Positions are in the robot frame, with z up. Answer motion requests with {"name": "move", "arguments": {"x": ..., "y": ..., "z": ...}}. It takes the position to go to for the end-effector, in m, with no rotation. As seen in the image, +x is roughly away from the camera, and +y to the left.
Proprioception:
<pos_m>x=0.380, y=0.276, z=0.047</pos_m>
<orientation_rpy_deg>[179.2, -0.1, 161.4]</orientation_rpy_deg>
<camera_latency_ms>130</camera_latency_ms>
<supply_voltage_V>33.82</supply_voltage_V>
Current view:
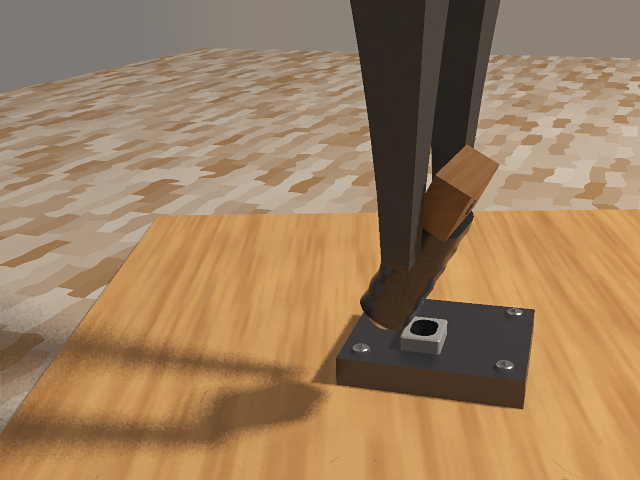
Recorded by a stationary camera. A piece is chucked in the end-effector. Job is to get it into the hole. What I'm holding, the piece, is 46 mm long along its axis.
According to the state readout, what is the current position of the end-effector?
x=0.380, y=0.276, z=0.047
